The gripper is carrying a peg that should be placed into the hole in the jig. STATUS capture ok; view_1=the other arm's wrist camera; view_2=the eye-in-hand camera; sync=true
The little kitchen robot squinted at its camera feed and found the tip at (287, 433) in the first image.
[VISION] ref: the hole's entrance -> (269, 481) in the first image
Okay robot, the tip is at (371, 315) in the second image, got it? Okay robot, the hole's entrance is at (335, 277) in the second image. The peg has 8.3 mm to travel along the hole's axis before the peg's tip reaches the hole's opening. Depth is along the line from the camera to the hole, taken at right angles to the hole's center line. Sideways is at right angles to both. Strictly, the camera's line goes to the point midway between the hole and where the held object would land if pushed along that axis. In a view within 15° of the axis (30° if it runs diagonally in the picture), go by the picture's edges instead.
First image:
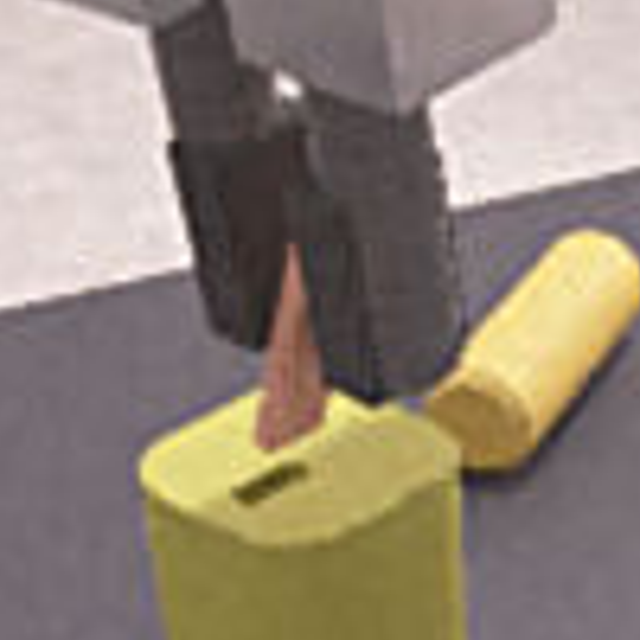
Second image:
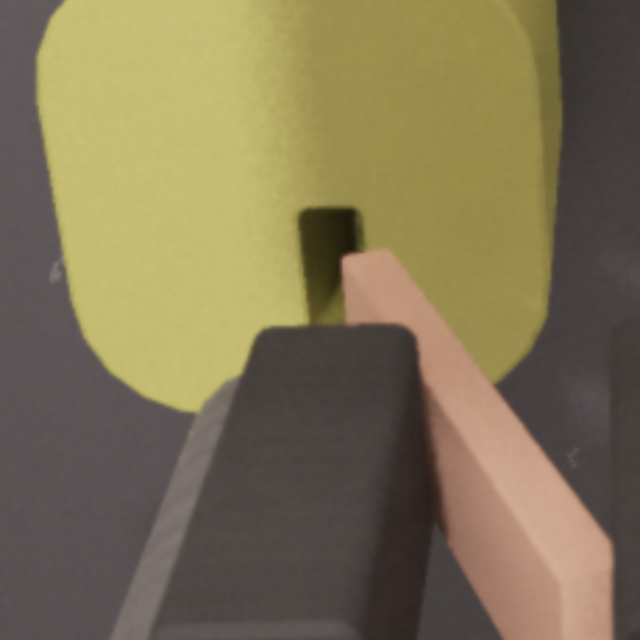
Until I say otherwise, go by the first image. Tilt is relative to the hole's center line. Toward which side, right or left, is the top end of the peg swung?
right
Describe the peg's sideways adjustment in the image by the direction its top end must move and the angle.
Left, 13°
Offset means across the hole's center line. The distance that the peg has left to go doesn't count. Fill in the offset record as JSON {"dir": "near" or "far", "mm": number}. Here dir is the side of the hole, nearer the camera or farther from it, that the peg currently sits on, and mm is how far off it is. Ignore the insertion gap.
{"dir": "near", "mm": 2.6}
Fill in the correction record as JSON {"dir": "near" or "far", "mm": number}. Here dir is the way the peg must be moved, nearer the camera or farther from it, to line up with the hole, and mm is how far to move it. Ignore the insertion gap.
{"dir": "far", "mm": 2.6}
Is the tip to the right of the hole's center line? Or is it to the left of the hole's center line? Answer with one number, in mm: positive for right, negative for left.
2.9
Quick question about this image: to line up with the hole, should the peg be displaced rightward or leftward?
It should be displaced leftward.
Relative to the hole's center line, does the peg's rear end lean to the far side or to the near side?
Near side
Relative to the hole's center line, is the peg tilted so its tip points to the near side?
No
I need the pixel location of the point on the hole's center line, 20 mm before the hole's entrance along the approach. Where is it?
(253, 341)
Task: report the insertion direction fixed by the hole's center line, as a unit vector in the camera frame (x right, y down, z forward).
[0.06, 0.78, 0.62]
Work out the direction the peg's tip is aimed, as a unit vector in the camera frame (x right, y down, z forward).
[-0.20, 0.55, 0.81]
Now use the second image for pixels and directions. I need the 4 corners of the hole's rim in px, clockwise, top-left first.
(295, 210), (360, 207), (374, 341), (310, 344)
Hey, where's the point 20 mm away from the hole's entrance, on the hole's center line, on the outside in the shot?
(284, 409)
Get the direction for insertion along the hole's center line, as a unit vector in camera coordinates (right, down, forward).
[-0.04, -0.33, 0.94]
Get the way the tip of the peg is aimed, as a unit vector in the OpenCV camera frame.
[-0.42, -0.30, 0.85]
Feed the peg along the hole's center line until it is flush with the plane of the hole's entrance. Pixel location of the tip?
(386, 266)
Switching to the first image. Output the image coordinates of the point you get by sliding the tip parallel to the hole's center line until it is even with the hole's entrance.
(293, 489)
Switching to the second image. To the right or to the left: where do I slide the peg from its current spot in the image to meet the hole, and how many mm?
To the left, 3.3 mm
